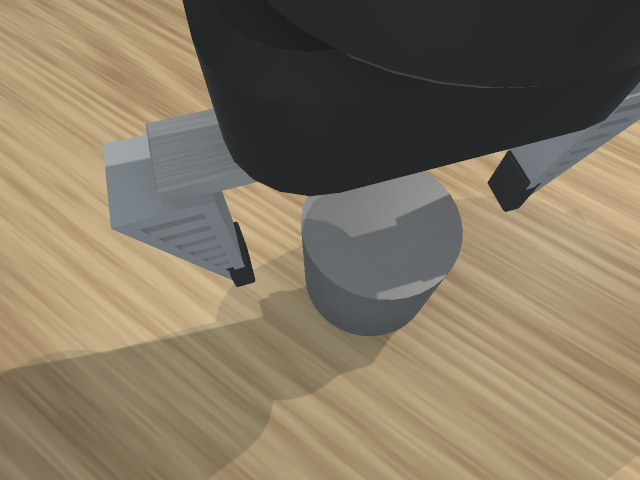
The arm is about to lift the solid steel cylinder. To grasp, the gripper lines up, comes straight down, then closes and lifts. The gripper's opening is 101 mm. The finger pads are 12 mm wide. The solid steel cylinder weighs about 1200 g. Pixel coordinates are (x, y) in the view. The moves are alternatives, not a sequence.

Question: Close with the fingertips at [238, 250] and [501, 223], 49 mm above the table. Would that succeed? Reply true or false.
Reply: true

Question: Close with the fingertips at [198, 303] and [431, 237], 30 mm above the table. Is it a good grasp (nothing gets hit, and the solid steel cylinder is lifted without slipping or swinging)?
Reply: No

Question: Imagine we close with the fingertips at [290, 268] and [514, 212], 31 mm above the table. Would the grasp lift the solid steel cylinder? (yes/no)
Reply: yes

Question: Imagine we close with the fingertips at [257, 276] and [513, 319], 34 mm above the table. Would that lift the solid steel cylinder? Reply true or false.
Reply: false

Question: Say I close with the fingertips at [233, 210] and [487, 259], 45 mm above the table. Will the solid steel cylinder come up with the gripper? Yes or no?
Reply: Yes

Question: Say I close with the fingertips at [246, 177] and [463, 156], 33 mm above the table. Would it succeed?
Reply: No
